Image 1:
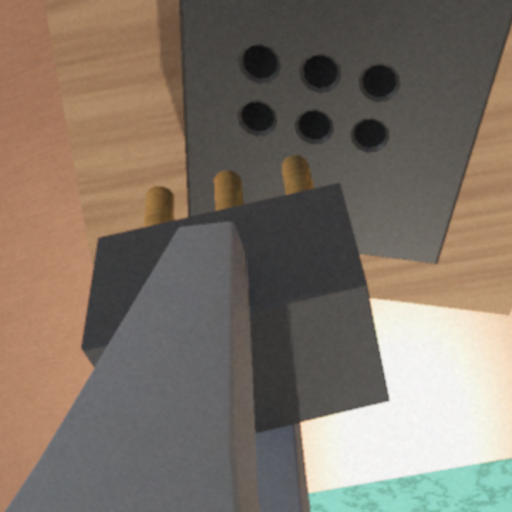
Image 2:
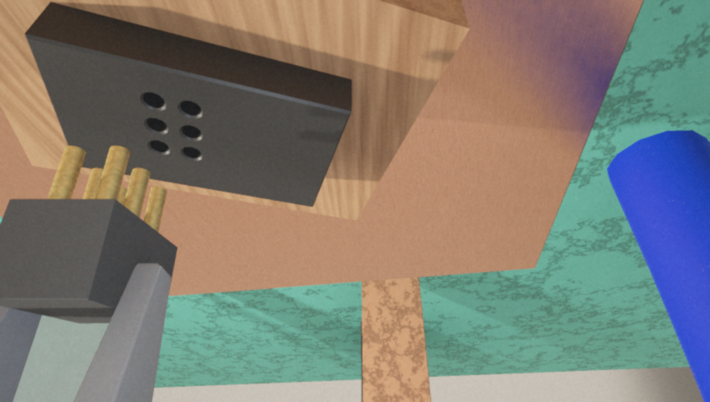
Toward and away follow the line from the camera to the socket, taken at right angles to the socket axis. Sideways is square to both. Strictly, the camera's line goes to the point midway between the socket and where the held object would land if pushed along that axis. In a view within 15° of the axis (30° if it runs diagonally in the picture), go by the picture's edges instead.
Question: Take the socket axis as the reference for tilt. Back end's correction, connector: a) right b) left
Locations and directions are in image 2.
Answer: b

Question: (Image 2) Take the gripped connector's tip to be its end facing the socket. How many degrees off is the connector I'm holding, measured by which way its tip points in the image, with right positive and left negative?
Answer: -6°

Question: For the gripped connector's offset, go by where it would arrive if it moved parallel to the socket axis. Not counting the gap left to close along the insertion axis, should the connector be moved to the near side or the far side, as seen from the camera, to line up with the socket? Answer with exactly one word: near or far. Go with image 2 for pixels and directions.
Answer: far

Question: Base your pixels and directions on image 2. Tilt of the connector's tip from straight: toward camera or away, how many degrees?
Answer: Toward, 9°

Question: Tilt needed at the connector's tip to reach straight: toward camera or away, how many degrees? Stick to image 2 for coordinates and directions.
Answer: Away, 9°

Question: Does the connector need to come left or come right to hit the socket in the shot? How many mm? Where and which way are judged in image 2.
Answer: Right, 10 mm

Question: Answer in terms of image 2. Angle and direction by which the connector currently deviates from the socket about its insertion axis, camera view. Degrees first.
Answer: 17° counterclockwise
